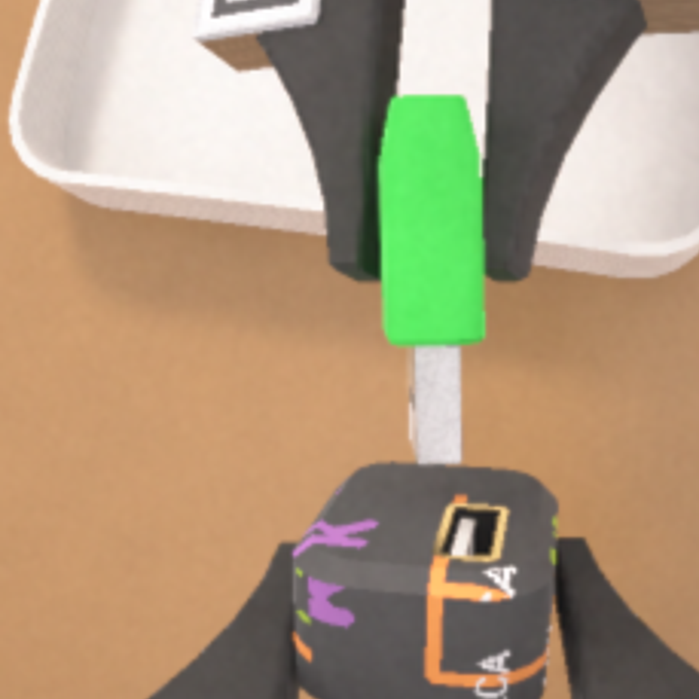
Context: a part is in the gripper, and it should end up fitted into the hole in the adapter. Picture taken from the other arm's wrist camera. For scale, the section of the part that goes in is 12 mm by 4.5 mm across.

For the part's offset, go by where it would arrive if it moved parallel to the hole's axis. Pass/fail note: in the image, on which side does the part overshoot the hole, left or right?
Left
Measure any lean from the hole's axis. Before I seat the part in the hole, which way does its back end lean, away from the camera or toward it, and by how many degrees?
Away from the camera, by 5 degrees.
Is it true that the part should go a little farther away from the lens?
No
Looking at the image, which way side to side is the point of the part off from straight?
Right
